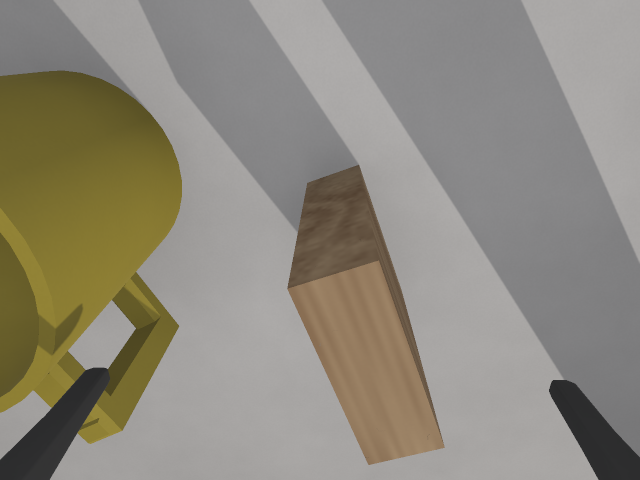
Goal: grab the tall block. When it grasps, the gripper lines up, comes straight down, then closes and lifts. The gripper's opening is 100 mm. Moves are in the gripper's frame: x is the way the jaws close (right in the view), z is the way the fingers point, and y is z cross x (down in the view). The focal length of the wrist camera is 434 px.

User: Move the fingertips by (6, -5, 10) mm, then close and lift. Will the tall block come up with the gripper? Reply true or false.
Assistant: true

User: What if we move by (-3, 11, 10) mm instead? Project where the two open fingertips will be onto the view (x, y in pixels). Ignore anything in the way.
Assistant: (125, 379) and (512, 390)

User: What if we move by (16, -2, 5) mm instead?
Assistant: (183, 352) and (611, 363)
